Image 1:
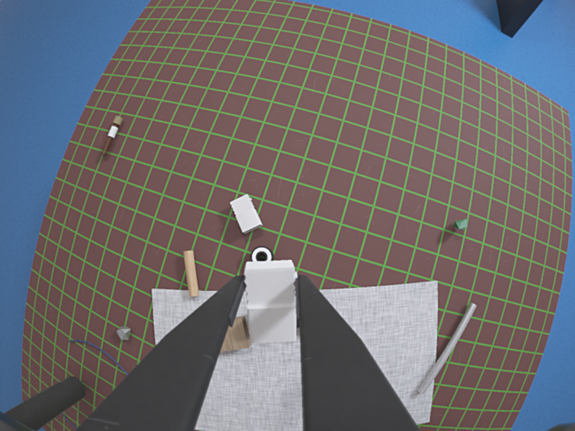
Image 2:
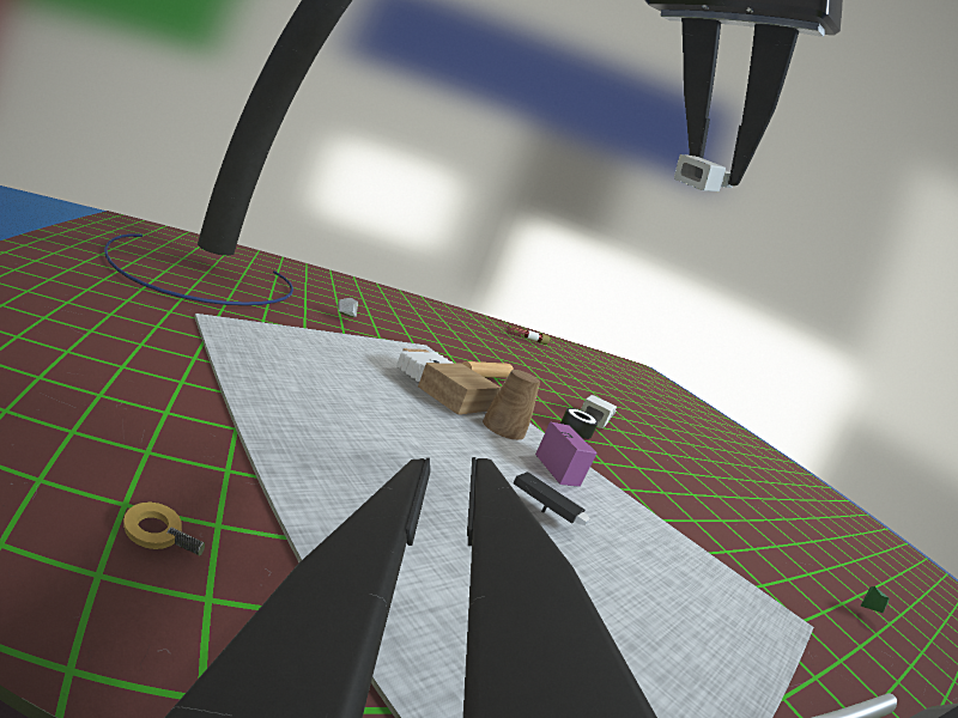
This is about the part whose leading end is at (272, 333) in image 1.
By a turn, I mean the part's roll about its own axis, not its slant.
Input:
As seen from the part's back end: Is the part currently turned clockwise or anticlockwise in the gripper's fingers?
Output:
Anticlockwise
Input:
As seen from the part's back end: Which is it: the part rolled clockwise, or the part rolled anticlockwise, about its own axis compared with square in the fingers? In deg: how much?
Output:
5° anticlockwise
